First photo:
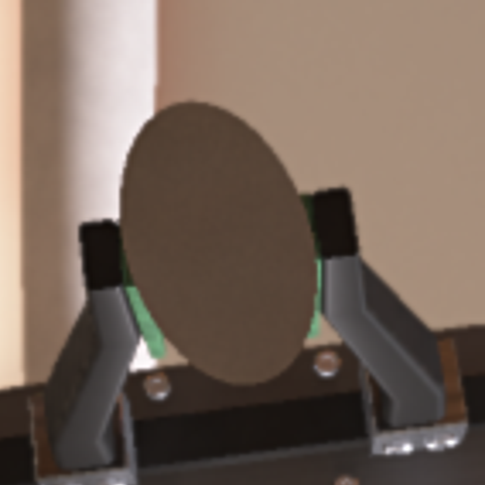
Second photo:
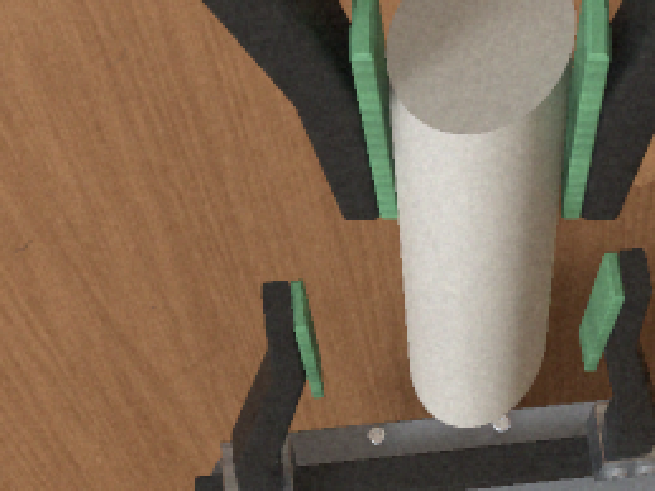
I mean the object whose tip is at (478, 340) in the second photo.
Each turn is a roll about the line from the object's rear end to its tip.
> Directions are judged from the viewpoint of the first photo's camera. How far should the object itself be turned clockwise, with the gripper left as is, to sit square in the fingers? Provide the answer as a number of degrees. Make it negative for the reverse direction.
10.6
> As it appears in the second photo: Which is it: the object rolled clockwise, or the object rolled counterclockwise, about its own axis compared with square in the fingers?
Clockwise
